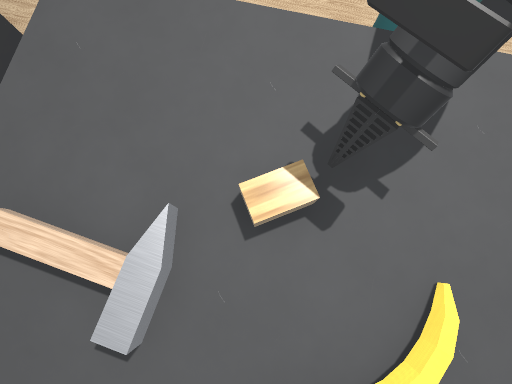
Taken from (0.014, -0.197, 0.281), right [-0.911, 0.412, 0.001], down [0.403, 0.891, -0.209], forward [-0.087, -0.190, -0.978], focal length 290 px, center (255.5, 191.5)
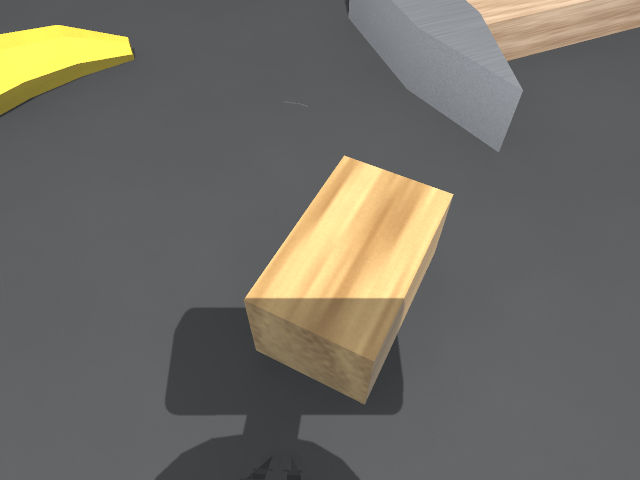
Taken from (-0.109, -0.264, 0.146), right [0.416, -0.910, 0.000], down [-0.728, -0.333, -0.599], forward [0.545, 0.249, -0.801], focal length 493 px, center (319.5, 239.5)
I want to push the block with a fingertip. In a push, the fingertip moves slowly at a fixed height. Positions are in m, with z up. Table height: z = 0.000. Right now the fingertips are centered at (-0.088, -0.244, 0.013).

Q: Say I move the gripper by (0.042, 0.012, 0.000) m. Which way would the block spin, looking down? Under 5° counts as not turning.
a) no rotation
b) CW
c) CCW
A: b

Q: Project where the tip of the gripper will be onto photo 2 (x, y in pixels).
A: (311, 317)

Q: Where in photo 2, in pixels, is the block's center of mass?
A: (353, 272)

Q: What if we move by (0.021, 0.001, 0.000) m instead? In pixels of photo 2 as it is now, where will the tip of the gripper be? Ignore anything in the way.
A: (315, 397)

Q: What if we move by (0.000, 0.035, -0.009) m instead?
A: (174, 425)
